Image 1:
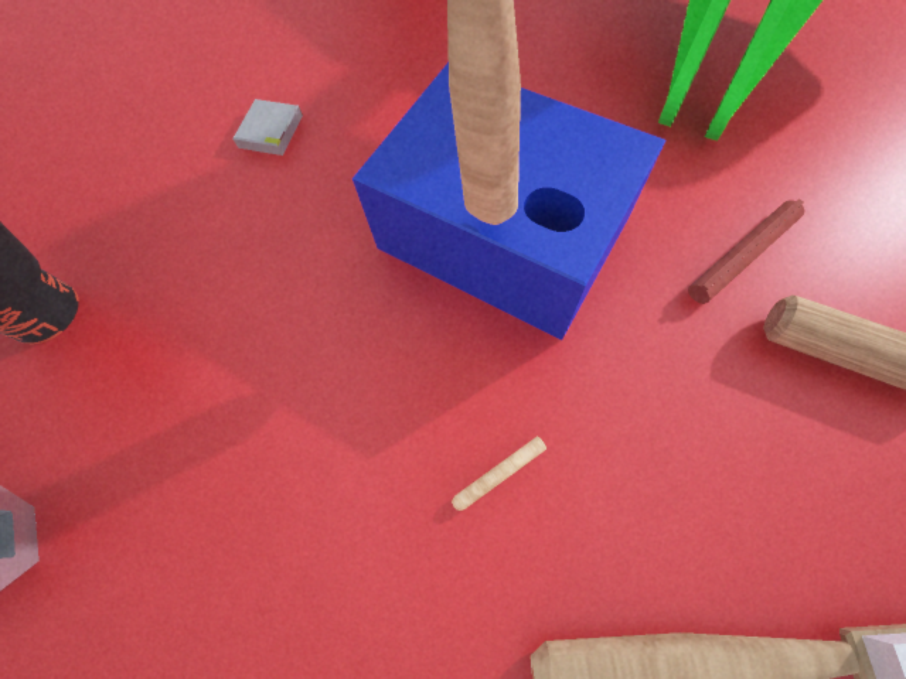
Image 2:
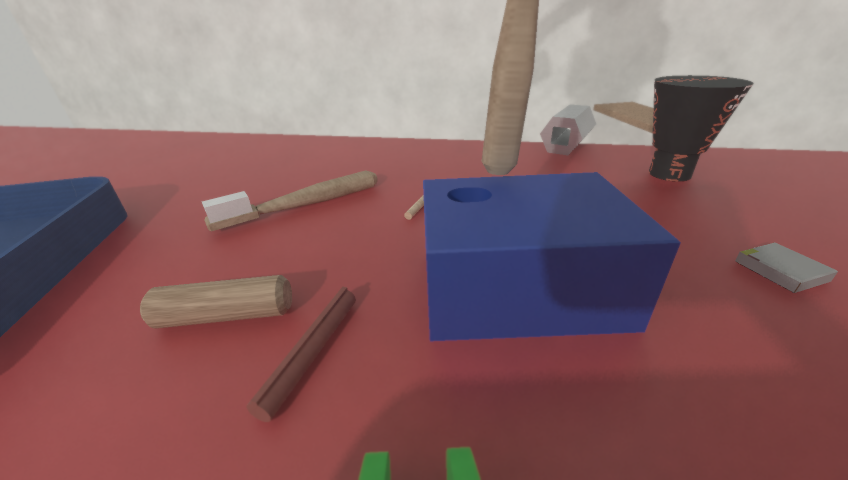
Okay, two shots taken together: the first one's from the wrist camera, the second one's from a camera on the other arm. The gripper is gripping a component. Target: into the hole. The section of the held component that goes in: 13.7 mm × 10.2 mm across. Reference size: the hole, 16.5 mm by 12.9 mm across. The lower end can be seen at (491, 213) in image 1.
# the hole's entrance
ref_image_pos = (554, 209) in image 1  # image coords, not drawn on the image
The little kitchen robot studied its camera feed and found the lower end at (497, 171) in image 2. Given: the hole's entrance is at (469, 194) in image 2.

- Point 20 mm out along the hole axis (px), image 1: (567, 152)
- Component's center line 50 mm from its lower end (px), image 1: (480, 10)
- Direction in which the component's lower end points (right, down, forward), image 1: [0.11, 0.41, 0.90]
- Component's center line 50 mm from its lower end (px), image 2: (519, 23)
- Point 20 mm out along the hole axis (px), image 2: (471, 140)
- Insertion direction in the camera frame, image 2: [0.04, 0.85, 0.53]
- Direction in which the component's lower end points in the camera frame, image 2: [-0.03, 0.85, 0.53]
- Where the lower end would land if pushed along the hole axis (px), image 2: (497, 180)
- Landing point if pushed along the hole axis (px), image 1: (491, 222)
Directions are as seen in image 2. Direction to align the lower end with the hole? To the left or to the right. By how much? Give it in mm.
Left, 10.3 mm
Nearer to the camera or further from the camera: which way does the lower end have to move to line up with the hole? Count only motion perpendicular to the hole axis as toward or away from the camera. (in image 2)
Nearer
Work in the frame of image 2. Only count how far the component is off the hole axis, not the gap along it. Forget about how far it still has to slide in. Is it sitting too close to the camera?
No
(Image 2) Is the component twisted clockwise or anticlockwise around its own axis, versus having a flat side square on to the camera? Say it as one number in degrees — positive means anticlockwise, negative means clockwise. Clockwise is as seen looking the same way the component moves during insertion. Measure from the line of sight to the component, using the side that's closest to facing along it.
17
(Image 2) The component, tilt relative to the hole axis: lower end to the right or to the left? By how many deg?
Left, 4°
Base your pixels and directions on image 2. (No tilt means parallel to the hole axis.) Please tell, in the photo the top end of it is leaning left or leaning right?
right
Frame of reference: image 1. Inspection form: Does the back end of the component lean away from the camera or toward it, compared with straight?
The back end leans 2° away from the camera.
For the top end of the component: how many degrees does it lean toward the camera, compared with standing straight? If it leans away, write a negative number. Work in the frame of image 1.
-2°
